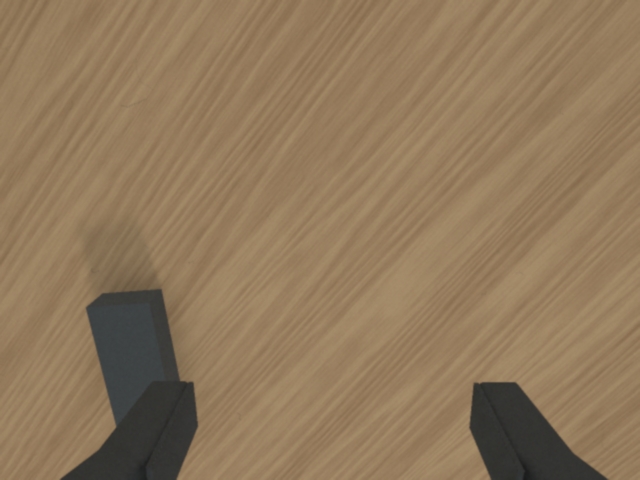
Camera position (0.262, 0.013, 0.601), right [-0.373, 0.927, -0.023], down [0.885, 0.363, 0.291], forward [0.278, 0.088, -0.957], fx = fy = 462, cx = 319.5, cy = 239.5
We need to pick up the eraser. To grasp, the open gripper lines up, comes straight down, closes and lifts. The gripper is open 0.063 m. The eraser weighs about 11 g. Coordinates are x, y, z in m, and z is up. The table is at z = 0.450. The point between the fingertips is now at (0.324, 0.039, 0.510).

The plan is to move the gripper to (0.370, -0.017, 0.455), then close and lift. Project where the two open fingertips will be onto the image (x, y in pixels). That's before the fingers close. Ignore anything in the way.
(55, 358) and (227, 359)

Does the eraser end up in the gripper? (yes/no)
yes

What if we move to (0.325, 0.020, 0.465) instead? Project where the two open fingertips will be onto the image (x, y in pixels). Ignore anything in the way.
(178, 299) and (374, 299)

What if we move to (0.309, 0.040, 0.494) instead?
(237, 319) and (486, 319)

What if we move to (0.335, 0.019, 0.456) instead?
(176, 313) and (359, 313)

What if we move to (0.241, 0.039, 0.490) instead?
(332, 53) and (620, 49)

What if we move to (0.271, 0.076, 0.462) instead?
(408, 210) and (617, 209)

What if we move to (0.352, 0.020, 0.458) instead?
(164, 356) and (343, 356)
